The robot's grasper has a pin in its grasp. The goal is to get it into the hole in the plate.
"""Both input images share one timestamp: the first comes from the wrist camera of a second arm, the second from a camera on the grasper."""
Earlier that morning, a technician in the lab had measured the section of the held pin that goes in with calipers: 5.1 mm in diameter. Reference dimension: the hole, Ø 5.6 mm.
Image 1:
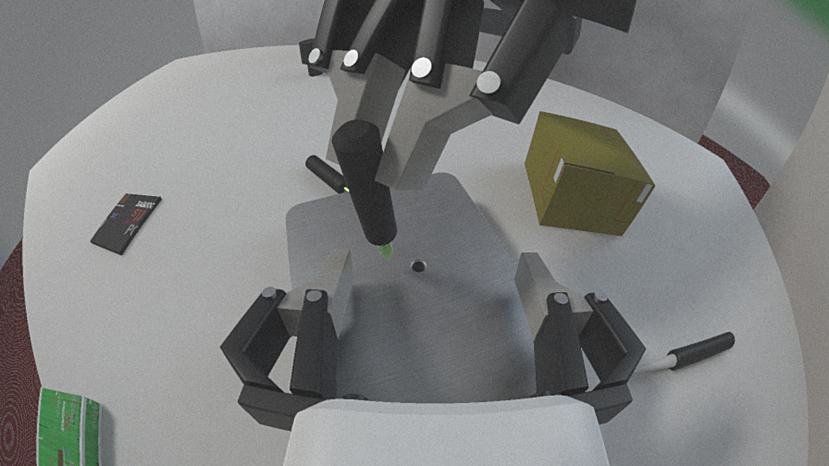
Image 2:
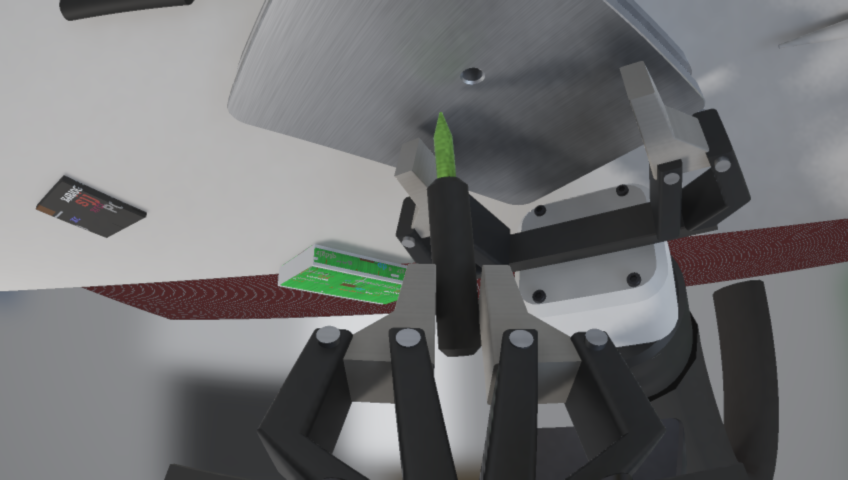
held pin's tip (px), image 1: [389, 260]
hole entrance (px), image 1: [418, 266]
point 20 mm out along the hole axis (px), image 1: [420, 234]
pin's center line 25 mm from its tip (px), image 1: [379, 226]
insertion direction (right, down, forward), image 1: [-0.02, 0.65, 0.76]
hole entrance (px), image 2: [472, 76]
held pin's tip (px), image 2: [440, 112]
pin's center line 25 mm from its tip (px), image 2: [448, 198]
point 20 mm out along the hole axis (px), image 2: [479, 135]
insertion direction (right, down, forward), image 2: [-0.02, -0.93, 0.37]
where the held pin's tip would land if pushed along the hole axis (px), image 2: [439, 95]
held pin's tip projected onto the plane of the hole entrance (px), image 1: [389, 268]
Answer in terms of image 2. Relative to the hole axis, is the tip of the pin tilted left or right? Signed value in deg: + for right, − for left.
-1.6
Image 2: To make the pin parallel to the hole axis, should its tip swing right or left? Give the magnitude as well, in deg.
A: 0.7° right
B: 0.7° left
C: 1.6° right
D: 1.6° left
C
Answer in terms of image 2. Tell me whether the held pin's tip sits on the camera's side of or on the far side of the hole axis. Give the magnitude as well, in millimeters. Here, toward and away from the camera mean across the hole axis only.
7.4 mm to the far side
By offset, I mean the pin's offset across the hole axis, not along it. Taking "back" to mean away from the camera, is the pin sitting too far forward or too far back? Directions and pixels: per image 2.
too far back
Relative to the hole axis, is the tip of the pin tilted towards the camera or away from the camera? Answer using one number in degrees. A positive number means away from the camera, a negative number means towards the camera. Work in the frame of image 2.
-10.9
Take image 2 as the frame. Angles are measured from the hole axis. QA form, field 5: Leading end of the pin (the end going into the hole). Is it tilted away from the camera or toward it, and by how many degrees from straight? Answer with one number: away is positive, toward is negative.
-10.9°
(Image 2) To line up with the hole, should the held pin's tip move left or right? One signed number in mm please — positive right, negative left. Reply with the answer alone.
9.5
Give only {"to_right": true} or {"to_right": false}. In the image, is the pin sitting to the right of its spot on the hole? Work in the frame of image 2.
{"to_right": false}
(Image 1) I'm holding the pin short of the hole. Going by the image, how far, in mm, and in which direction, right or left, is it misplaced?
11.9 mm, left
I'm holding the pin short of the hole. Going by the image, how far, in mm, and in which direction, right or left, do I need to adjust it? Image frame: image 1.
11.9 mm, right
